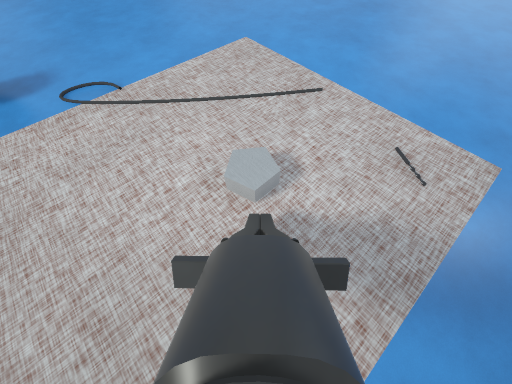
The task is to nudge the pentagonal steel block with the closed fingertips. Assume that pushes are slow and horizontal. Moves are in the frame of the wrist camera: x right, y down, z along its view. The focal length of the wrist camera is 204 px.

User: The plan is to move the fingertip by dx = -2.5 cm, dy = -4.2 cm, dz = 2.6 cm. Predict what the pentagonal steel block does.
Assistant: It slides, and turns clockwise by about 25° (seen from above).
